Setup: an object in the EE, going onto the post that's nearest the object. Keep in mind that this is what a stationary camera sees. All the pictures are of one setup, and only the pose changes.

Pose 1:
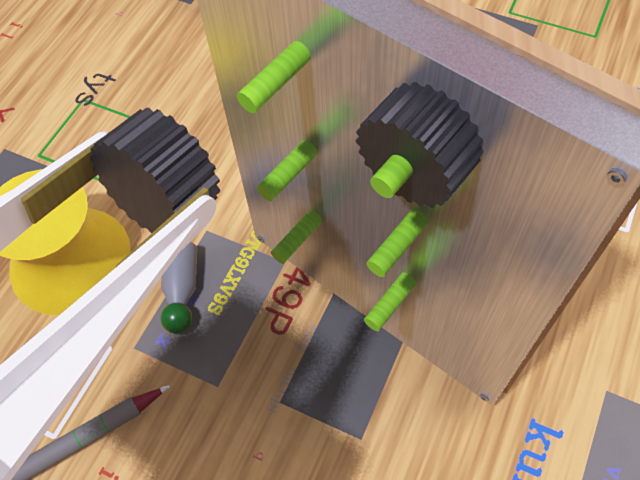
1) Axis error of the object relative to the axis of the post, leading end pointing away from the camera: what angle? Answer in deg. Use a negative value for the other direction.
10
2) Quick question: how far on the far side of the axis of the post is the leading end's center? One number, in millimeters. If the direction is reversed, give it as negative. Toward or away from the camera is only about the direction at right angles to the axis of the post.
-2.2
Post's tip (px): (246, 103)
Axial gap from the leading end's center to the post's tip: 30.2 mm

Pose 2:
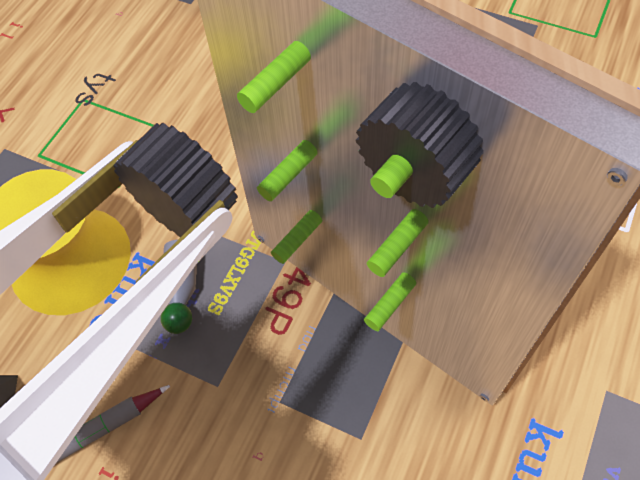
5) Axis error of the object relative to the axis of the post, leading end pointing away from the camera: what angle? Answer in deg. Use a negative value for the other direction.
0
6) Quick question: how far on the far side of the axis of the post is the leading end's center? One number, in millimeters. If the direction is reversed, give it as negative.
4.5
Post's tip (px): (246, 103)
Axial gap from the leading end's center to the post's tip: 25.3 mm

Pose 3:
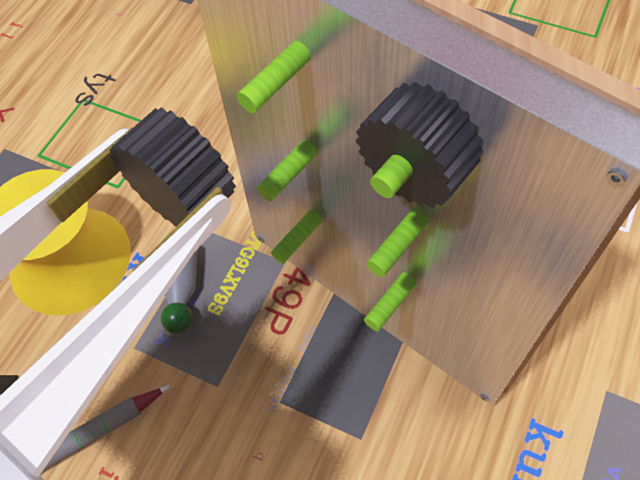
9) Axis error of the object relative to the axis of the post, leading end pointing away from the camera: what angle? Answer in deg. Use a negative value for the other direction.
0
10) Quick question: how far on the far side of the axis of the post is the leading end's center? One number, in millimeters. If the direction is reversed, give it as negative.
0.0
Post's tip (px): (246, 103)
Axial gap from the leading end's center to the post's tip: 24.4 mm

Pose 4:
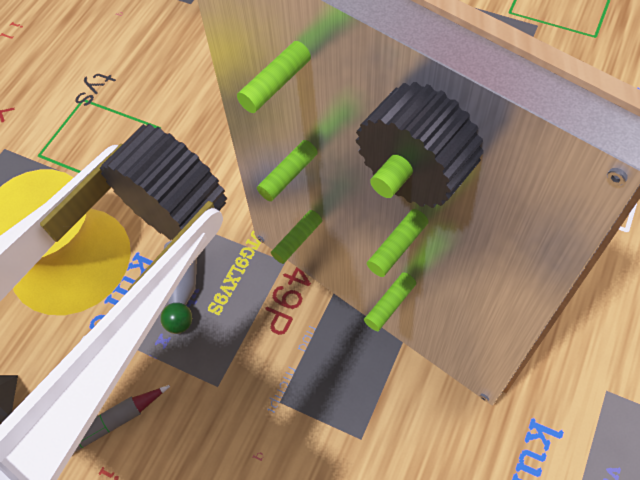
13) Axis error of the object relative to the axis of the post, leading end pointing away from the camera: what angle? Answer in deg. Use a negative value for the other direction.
-1
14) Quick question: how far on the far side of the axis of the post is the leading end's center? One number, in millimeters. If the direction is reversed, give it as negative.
2.1
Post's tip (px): (246, 103)
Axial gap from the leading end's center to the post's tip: 29.1 mm

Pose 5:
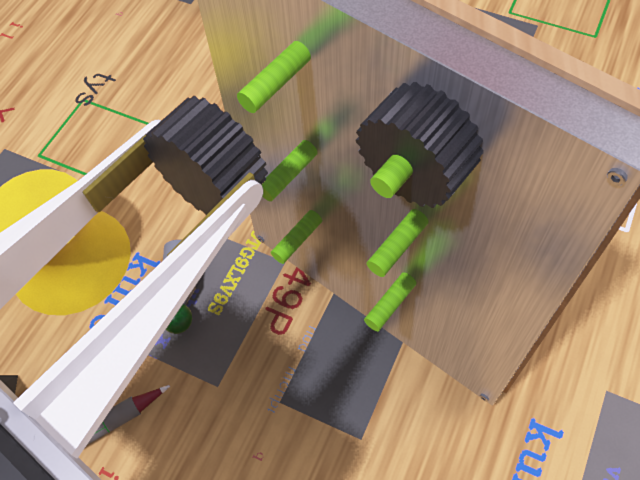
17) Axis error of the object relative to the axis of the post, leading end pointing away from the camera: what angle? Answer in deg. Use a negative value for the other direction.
1
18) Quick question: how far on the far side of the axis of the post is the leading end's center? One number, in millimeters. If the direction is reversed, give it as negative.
-2.4
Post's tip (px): (246, 103)
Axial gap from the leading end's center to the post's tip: 15.3 mm

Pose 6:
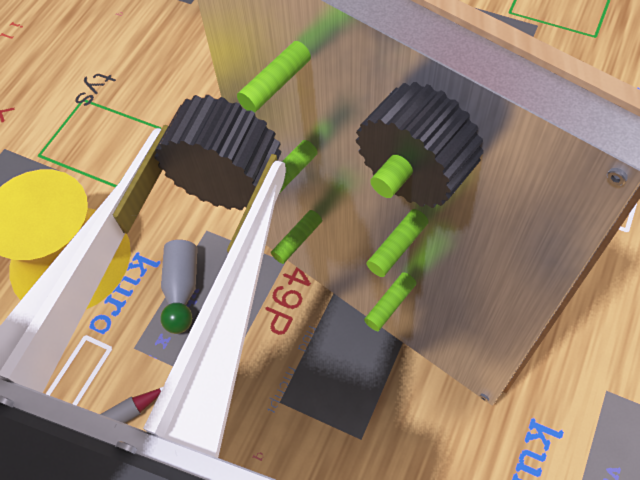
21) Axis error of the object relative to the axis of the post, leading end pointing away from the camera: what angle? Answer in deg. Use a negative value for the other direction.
10
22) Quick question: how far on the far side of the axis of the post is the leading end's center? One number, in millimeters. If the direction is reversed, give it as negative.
-0.4
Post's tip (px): (246, 103)
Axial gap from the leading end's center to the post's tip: 11.3 mm

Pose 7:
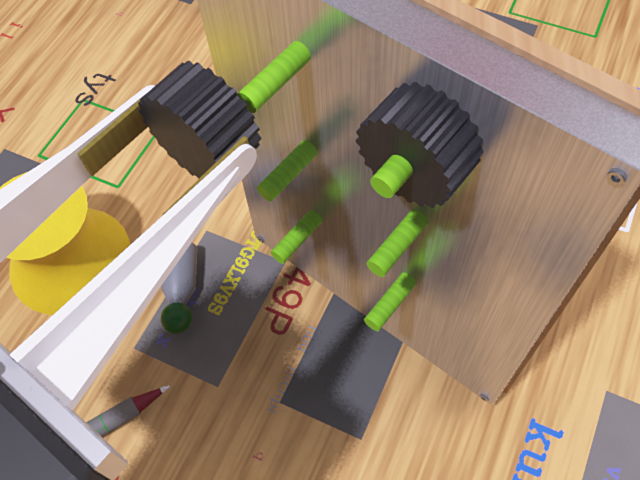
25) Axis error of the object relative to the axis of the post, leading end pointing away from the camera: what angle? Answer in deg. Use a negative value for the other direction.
0
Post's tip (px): (246, 103)
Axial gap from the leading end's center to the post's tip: 8.1 mm

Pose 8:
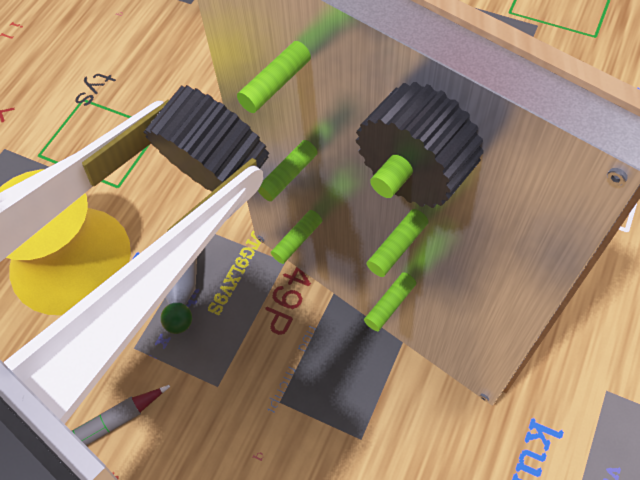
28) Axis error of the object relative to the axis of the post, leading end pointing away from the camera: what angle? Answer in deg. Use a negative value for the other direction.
-8
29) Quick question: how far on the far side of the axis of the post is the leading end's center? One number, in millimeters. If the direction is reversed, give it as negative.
-1.4
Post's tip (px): (246, 103)
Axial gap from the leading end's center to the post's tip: 10.9 mm
